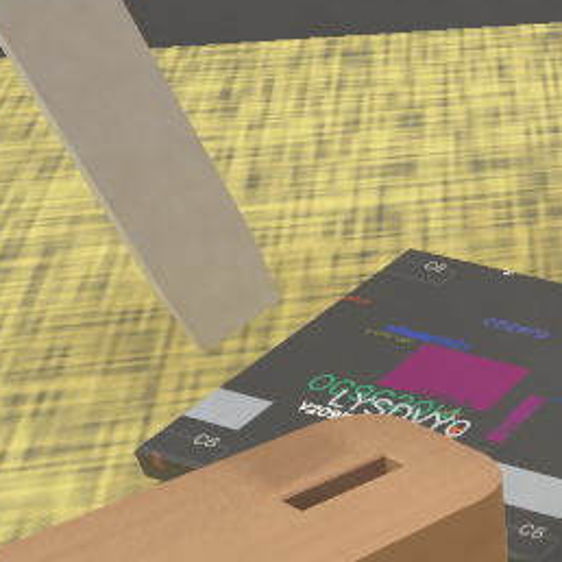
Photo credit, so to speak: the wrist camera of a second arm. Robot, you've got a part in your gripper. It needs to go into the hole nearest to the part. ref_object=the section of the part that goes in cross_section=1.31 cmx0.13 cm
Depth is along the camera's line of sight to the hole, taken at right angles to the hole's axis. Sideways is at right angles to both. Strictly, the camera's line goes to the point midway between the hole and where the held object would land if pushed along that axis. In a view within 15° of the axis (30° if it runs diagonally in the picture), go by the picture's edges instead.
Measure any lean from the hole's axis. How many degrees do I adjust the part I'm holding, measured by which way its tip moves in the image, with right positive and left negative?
-18.4°

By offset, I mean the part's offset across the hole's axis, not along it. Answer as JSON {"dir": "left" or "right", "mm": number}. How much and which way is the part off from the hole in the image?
{"dir": "left", "mm": 8.5}

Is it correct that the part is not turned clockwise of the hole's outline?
Yes
